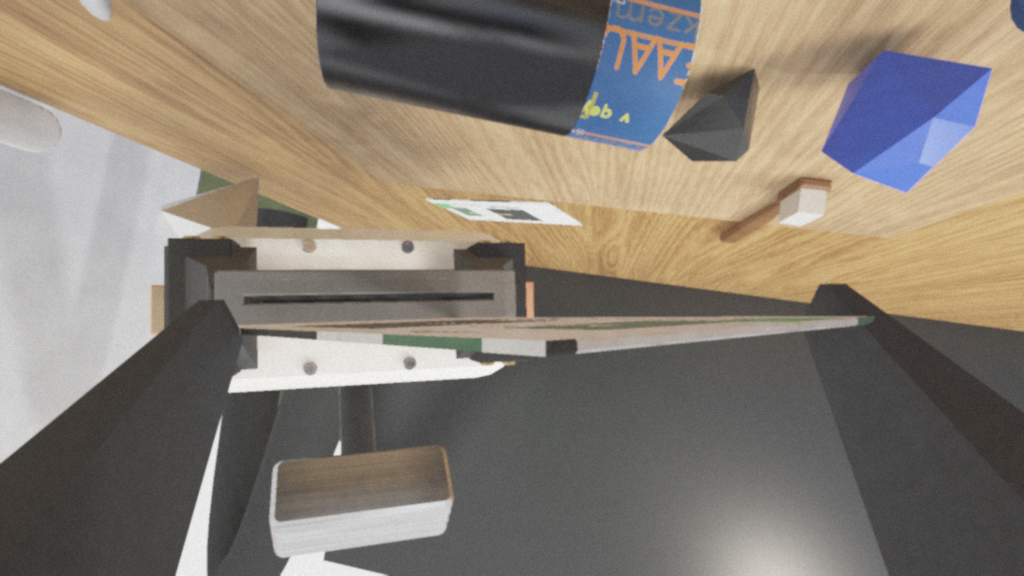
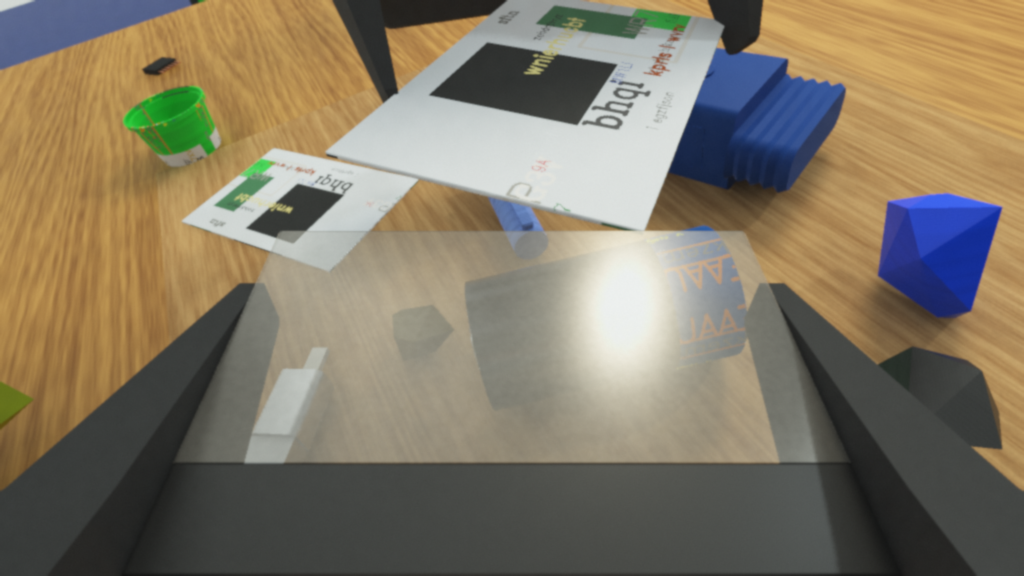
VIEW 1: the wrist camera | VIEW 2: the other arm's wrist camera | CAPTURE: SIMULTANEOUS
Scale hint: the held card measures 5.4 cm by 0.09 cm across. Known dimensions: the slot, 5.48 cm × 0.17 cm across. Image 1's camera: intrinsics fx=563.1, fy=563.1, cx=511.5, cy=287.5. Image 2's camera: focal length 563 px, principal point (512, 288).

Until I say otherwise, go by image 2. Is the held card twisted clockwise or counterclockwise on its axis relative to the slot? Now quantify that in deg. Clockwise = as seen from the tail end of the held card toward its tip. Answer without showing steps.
0 degrees

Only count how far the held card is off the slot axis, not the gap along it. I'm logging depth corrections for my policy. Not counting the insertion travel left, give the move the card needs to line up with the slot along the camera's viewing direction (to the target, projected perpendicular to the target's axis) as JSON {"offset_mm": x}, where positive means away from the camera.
{"offset_mm": 5.1}

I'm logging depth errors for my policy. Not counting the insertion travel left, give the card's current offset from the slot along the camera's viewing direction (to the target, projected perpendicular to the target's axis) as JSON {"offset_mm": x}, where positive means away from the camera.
{"offset_mm": -5.1}

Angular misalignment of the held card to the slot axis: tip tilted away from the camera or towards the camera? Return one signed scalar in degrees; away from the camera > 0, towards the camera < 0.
+2

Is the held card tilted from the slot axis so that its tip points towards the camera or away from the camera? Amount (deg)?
2 degrees away

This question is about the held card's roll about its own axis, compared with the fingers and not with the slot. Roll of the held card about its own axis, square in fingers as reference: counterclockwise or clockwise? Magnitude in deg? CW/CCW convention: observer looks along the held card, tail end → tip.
0 degrees

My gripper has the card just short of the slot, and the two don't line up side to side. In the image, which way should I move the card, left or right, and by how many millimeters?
Right, 6.7 mm

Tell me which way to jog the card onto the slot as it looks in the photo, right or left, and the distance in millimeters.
Right, 6.7 millimeters

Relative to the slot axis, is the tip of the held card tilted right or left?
Left

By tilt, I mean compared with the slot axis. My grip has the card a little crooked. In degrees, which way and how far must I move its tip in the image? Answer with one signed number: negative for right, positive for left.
-23°
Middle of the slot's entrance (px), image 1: (377, 297)
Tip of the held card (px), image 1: (349, 323)
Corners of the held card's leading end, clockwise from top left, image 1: (209, 326), (453, 317), (453, 321), (209, 331)
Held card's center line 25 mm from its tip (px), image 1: (412, 324)
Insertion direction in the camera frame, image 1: [-0.30, 0.05, 0.95]
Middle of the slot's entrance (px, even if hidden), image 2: (512, 262)
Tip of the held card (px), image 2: (470, 190)
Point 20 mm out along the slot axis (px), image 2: (512, 185)
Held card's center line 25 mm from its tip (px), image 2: (529, 116)
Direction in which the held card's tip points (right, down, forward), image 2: [-0.38, 0.66, -0.65]
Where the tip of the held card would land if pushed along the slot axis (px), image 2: (467, 233)
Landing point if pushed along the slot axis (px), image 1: (347, 323)
